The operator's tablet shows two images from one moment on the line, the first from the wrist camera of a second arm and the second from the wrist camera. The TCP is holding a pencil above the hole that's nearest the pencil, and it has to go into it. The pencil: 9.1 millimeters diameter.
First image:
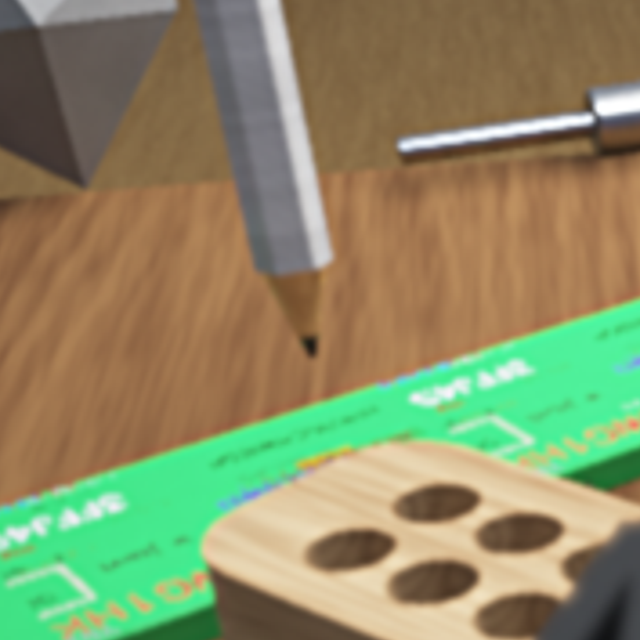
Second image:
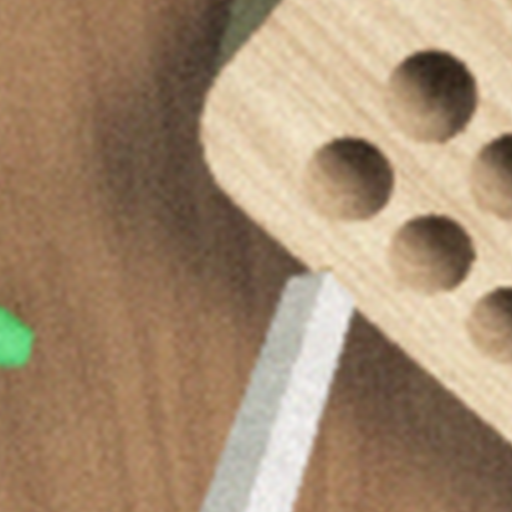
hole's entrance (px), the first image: (349, 549)
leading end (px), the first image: (313, 356)
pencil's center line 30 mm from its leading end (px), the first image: (258, 103)
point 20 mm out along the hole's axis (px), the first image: (321, 405)
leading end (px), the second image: (329, 269)
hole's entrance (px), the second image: (349, 181)
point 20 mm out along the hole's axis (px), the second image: (335, 264)
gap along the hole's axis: 25.4 mm
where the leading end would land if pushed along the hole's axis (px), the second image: (346, 162)
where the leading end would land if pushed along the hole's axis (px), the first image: (349, 540)
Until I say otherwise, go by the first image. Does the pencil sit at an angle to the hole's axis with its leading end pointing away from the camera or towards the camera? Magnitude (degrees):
towards, 9°
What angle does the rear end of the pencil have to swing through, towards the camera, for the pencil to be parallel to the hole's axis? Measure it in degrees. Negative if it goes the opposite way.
+9
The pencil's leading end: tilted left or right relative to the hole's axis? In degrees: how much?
right, 1°
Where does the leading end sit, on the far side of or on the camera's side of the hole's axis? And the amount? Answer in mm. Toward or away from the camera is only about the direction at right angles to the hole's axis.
far side, 2.5 mm
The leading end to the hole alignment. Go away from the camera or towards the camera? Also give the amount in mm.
towards, 2.5 mm
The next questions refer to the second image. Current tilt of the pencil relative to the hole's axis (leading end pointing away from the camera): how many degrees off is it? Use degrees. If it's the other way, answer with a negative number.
+8
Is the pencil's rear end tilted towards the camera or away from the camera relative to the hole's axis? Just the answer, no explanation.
towards
